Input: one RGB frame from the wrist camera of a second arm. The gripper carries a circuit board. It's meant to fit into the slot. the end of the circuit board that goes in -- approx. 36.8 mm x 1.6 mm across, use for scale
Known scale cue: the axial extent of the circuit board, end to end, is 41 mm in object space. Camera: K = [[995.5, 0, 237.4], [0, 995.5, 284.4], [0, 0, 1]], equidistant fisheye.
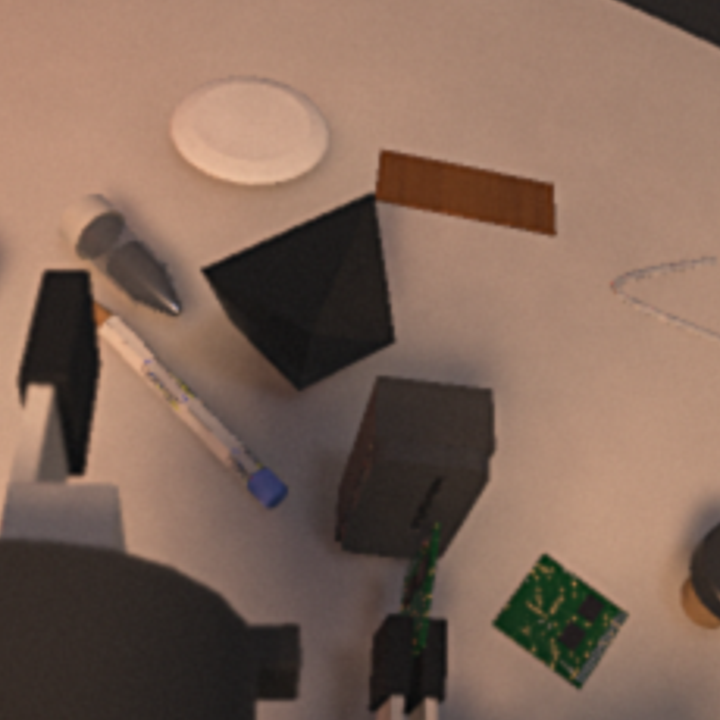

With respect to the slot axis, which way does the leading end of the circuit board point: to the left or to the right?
right

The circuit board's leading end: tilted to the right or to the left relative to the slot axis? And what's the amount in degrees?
right, 6°

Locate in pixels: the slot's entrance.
(426, 505)

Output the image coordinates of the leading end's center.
(422, 548)

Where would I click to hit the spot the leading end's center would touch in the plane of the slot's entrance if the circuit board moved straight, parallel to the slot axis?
(422, 511)

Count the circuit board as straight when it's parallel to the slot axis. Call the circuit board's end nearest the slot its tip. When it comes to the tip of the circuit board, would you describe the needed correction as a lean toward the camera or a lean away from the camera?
Toward

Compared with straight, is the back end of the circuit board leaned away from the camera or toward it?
Toward the camera

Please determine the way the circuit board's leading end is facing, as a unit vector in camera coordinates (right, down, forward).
[0.21, -0.72, 0.66]

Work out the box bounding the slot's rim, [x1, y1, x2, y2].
[408, 476, 444, 530]
